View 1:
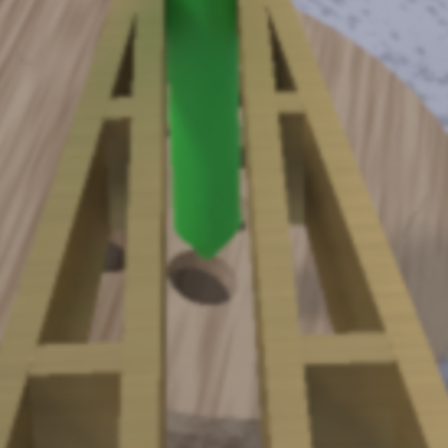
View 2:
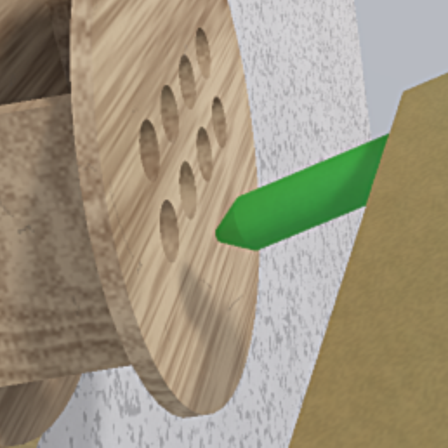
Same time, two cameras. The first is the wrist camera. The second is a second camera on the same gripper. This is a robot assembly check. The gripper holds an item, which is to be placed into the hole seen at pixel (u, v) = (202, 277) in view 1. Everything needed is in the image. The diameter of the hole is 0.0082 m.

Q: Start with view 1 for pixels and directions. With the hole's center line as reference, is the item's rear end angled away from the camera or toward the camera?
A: Toward
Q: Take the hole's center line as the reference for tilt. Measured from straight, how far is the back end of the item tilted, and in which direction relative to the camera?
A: 4°, toward the camera
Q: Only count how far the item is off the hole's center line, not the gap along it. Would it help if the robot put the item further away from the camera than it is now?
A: Yes
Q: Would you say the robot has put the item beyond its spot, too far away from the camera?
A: No
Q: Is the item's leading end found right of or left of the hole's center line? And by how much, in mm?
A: Left, 0.2 mm
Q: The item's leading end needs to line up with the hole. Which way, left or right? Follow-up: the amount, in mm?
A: Right, 0.2 mm
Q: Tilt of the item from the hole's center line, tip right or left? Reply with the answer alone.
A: Right
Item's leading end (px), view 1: (208, 253)
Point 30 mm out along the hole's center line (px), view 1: (271, 65)
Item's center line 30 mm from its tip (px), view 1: (201, 25)
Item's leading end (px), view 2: (218, 235)
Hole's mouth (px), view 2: (169, 230)
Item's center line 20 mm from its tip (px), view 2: (356, 178)
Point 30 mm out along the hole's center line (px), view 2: (390, 194)
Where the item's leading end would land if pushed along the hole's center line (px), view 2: (160, 245)
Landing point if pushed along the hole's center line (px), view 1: (191, 305)
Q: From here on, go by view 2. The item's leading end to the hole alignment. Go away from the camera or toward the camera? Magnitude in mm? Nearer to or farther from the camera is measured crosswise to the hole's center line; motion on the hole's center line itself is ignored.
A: Away, 4.3 mm
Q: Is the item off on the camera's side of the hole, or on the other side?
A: the camera's side
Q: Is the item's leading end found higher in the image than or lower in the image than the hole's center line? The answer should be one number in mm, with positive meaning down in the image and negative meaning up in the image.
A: 1.6
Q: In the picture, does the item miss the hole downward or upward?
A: It misses downward in the picture.
